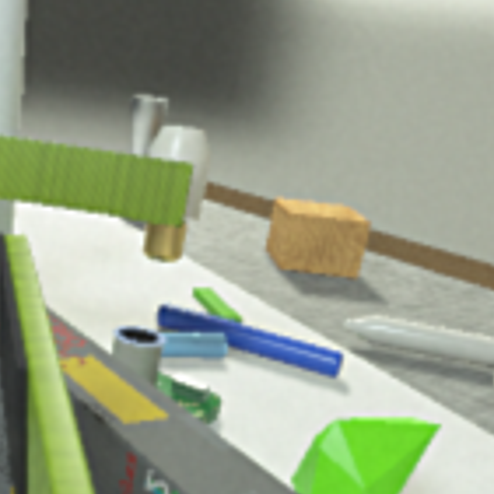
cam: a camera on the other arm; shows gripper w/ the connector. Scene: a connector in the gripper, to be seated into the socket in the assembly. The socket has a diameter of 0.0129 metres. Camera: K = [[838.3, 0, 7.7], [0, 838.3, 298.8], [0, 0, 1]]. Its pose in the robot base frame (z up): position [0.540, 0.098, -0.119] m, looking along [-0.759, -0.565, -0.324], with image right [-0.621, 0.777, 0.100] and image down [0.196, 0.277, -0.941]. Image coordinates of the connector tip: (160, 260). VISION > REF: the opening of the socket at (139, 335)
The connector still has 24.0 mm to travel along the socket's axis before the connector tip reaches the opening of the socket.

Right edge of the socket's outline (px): (160, 339)
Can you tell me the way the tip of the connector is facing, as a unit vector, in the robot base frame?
[0.17, 0.07, -0.98]
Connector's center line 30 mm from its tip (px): (178, 162)
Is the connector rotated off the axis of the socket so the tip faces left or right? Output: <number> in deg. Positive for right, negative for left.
-1
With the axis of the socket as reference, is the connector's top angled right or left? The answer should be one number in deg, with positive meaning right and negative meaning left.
1
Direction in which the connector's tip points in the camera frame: [-0.15, 0.98, 0.15]
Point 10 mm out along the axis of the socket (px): (144, 305)
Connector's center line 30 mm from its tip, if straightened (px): (176, 163)
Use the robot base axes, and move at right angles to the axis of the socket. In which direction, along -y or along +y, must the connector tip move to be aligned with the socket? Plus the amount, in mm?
-y, 1 mm
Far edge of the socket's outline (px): (140, 328)
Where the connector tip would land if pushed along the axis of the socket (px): (148, 333)
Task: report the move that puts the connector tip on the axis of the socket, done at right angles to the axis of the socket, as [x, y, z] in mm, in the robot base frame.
[3.9, -1.1, 0.0]
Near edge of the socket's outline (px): (137, 342)
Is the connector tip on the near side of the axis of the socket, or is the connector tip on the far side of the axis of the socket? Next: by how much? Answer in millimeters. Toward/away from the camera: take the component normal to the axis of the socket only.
Hard to tell from this view: somewhere between 2 mm to the near side and 12 mm to the far side. I'd look again from closer, or from another side.
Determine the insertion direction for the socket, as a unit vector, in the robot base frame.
[0.00, 0.00, -1.00]
